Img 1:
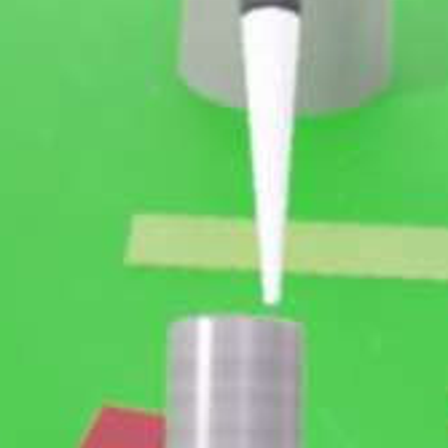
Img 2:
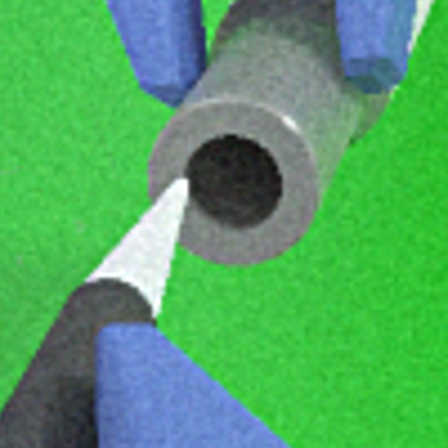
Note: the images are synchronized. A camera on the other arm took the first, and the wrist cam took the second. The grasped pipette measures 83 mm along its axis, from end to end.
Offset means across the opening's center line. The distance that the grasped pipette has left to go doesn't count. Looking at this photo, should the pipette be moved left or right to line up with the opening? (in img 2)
It should be moved right.
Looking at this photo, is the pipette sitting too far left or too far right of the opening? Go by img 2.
It's sitting too far left.
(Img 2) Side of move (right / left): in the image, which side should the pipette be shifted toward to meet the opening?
Right
